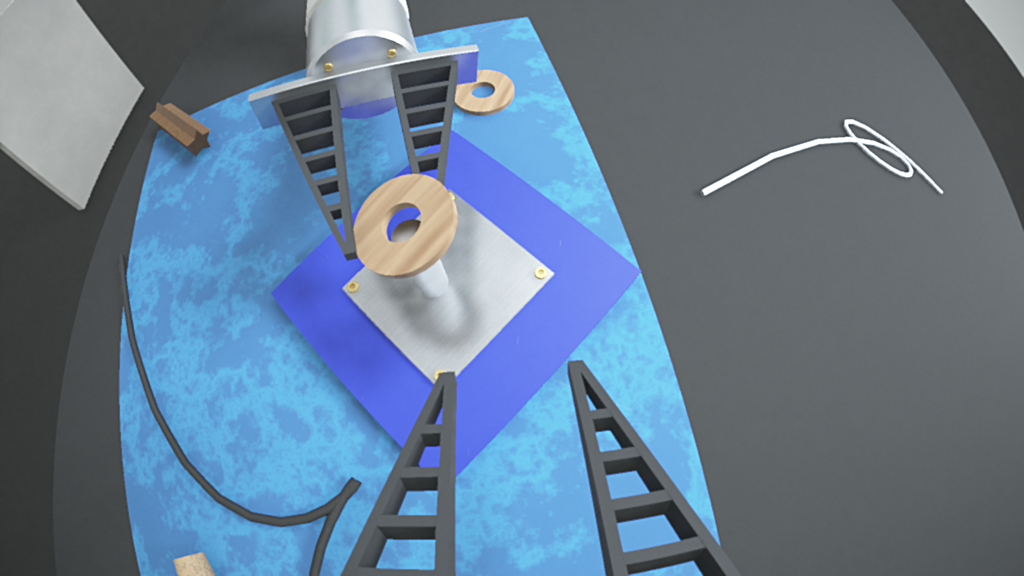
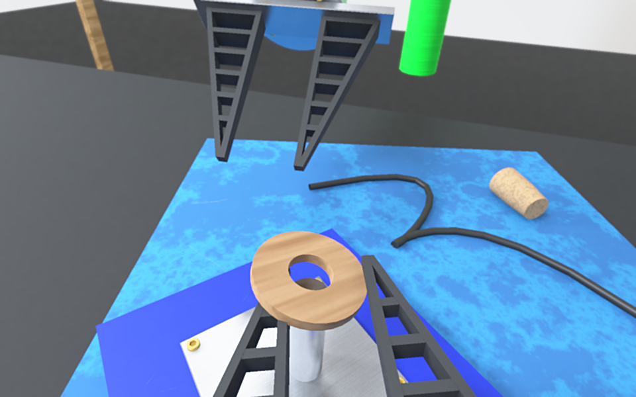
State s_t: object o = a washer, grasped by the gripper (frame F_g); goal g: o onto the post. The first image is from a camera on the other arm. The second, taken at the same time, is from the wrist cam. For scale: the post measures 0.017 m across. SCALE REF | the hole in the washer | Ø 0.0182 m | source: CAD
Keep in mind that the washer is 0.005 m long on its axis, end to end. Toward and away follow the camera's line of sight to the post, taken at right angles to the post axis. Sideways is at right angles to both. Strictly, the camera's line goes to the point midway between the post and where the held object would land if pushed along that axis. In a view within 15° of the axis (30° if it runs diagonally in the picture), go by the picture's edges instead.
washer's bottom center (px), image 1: x=405, y=227
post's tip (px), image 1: x=409, y=236
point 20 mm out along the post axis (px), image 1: x=398, y=212
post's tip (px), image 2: x=308, y=293
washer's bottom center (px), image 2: x=308, y=279
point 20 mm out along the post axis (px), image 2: x=309, y=259
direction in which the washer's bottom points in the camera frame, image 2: [-0.24, 0.79, 0.57]
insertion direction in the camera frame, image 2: [-0.05, 0.80, 0.59]
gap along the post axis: 9 mm
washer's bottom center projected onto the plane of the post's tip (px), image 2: x=307, y=293
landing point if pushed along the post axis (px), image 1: x=410, y=236

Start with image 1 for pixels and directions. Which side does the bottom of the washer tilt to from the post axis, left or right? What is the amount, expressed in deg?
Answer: right, 11°

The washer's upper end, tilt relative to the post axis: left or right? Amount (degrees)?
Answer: left, 11°

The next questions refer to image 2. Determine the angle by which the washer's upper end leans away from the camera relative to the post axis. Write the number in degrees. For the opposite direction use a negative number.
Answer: +1

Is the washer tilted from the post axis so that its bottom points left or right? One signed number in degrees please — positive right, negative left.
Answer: -11

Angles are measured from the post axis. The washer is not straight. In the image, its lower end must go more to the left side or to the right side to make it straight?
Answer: right
